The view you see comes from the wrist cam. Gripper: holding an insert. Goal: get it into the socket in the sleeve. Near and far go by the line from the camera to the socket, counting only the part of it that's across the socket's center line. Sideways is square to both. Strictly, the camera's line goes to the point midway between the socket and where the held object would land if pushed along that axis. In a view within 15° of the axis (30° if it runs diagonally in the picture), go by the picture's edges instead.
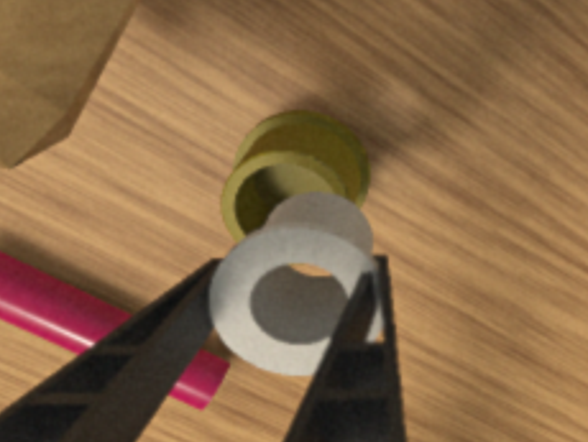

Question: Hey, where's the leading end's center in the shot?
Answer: [319, 240]

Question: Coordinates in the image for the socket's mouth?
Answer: [286, 210]

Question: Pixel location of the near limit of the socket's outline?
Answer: [303, 167]

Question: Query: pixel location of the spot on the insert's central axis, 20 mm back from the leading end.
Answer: [299, 304]

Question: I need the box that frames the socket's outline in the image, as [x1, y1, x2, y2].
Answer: [234, 163, 338, 254]

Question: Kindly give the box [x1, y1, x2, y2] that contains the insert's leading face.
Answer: [263, 192, 373, 287]

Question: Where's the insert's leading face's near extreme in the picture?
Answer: [337, 195]

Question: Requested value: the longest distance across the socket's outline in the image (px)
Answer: 105 px

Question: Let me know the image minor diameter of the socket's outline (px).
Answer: 90 px

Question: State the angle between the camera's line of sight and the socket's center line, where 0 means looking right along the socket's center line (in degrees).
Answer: 28°

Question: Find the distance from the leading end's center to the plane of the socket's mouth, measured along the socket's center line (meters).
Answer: 0.017 m

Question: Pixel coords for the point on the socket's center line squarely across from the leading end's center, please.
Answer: [266, 254]

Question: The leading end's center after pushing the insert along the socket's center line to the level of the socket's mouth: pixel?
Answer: [333, 198]

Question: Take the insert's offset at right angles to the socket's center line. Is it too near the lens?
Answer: Yes

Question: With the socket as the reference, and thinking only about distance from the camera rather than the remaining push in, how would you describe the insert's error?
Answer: Closer to the camera than the target
